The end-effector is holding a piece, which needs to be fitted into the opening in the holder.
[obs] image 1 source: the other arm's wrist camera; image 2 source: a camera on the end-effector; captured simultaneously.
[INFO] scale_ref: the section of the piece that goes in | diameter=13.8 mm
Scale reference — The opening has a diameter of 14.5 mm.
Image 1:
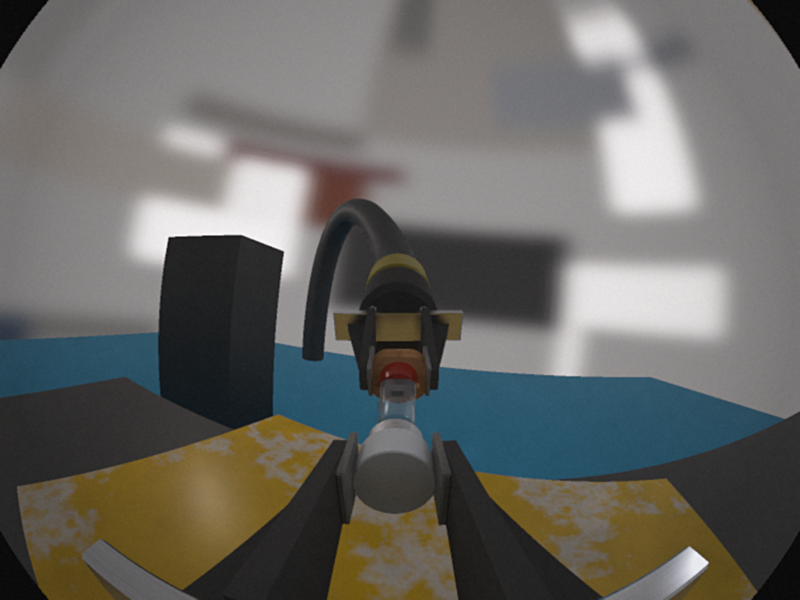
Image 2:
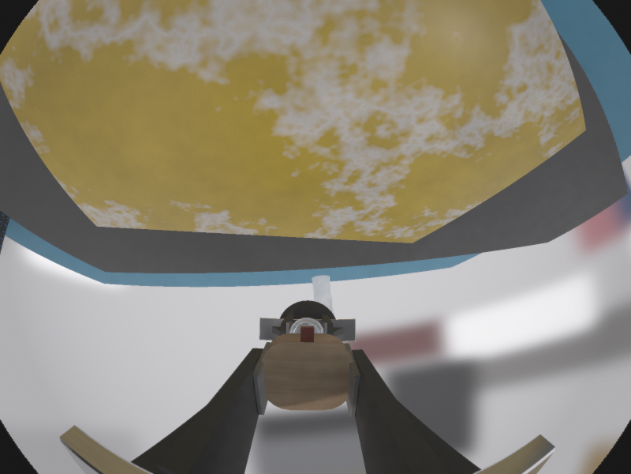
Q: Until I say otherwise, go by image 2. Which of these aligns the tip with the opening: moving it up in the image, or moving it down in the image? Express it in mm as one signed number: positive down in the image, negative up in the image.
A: 0

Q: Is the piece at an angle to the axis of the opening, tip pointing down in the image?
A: No

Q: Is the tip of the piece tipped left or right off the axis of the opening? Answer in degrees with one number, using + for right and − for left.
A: -1.0
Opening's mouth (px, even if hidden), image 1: [395, 443]
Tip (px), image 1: [396, 428]
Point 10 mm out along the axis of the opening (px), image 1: [395, 430]
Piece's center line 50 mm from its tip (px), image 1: [399, 372]
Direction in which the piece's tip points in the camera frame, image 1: [-0.02, 0.19, -0.98]
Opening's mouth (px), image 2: [306, 335]
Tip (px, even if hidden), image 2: [306, 336]
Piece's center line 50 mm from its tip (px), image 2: [307, 376]
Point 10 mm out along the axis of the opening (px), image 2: [306, 336]
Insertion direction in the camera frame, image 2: [-0.03, 0.35, 0.94]
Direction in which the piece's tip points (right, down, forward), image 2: [-0.04, 0.17, 0.98]
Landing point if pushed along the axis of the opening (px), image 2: [306, 335]
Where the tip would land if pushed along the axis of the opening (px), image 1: [395, 443]

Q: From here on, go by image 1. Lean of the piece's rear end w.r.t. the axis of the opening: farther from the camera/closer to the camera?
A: Closer

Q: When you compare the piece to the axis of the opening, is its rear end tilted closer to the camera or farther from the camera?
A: Closer
